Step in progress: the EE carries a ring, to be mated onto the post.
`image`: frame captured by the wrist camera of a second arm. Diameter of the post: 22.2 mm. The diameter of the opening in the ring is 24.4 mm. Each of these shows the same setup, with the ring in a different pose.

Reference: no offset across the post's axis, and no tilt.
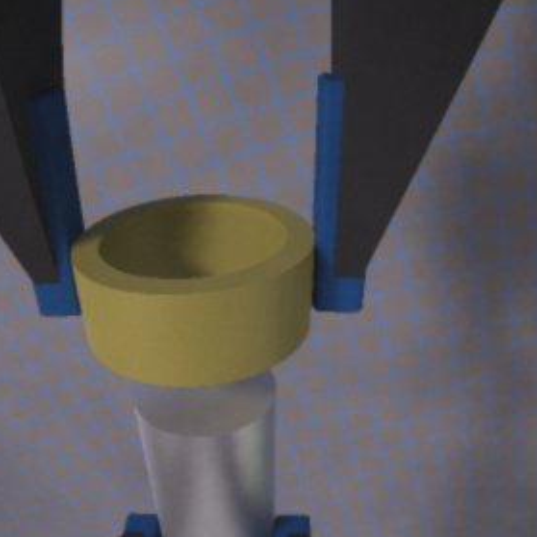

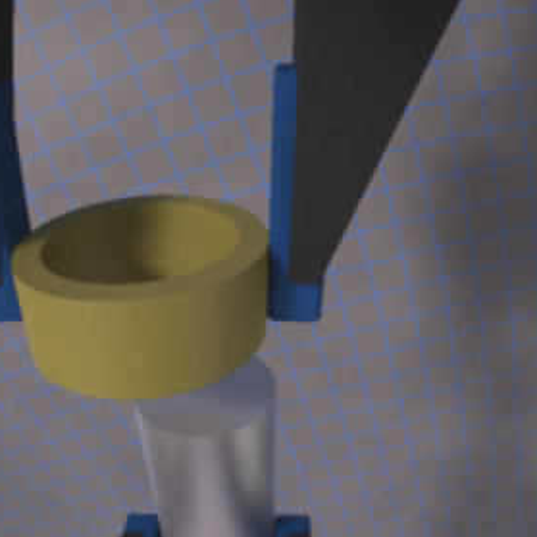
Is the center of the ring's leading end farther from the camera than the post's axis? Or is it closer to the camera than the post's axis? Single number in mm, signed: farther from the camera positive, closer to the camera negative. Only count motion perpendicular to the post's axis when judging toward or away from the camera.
-3.8
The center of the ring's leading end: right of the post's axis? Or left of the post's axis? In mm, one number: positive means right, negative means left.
-7.0
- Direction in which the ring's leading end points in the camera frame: [-0.03, 0.75, 0.66]

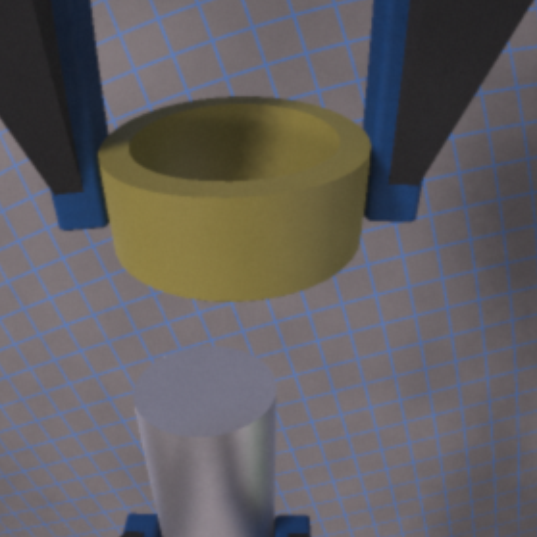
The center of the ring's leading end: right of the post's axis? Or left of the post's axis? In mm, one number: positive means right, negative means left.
5.8
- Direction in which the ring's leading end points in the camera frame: [0.00, 0.64, 0.77]

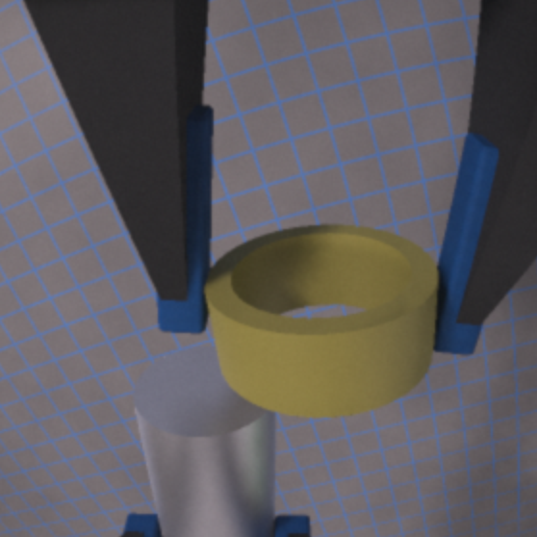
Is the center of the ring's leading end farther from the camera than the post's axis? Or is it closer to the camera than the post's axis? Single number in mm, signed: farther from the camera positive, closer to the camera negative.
0.6
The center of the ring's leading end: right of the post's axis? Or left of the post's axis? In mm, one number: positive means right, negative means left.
18.2
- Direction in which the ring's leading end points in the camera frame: [0.11, 0.74, 0.67]

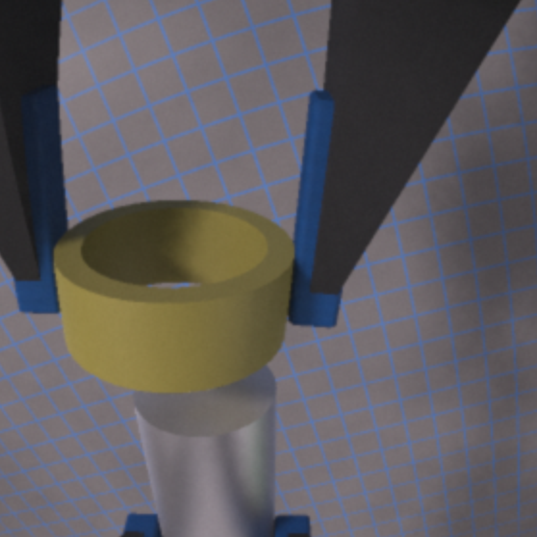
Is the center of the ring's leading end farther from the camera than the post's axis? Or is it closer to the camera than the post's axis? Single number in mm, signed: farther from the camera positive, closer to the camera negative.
0.7
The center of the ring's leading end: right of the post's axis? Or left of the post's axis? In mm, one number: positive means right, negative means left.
-3.4
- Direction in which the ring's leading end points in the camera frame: [-0.08, 0.74, 0.67]
